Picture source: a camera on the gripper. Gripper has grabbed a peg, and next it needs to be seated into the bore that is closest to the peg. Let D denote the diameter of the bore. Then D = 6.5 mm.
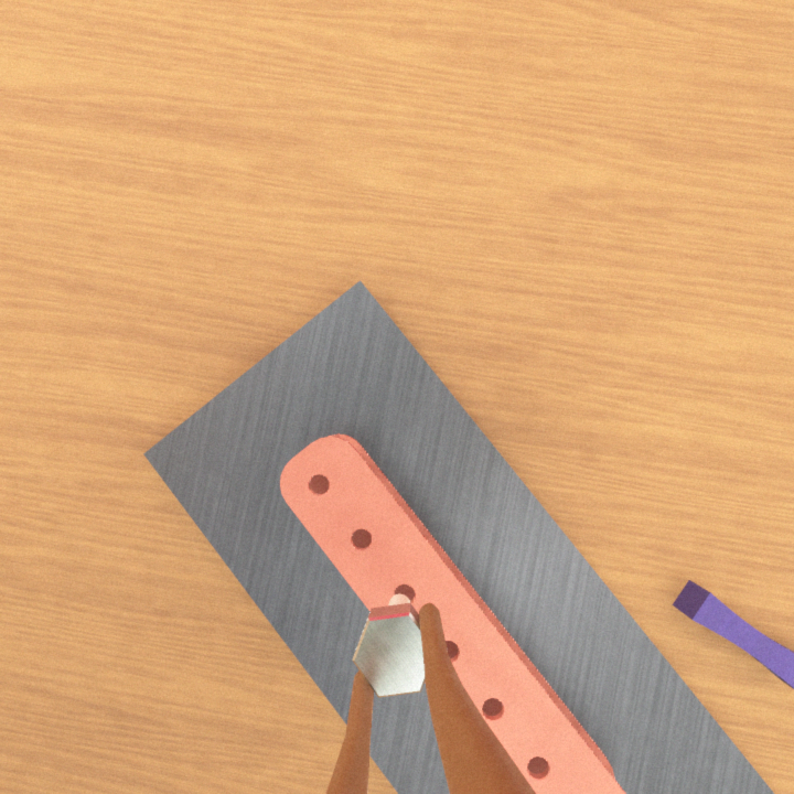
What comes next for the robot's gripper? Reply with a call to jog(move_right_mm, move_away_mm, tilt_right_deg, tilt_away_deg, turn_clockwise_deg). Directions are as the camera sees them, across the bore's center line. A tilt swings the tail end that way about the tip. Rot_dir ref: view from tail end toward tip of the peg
jog(1.2, 1.0, 1, 6, 0)
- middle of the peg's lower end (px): [399, 605]
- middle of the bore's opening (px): [404, 595]
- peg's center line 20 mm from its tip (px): [396, 634]
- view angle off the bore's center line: 23°
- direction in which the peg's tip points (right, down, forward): [0.05, 0.15, 0.99]
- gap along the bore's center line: 9 mm
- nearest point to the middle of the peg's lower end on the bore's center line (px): [403, 609]
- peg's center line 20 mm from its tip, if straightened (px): [397, 644]
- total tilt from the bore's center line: 7°
